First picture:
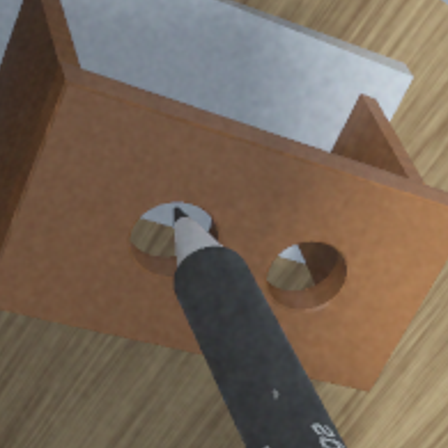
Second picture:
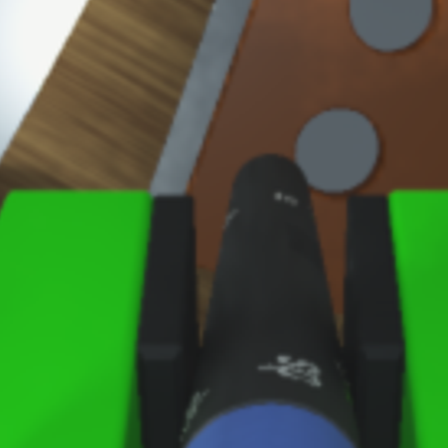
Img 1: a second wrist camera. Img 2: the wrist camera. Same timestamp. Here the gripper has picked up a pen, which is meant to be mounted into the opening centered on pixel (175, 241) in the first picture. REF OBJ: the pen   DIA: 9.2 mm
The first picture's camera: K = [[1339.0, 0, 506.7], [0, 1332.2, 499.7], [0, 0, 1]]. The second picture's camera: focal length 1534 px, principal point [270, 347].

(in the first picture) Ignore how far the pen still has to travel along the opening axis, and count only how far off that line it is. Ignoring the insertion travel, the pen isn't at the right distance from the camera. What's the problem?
It's too close to the camera.
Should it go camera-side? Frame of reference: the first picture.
No.
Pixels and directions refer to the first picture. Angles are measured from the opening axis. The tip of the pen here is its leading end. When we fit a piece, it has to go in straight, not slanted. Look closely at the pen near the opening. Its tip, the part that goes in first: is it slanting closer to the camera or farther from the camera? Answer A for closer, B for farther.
B
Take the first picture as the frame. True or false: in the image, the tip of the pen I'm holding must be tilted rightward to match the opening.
True
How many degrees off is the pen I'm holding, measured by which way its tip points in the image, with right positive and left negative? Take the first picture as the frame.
-3.8°
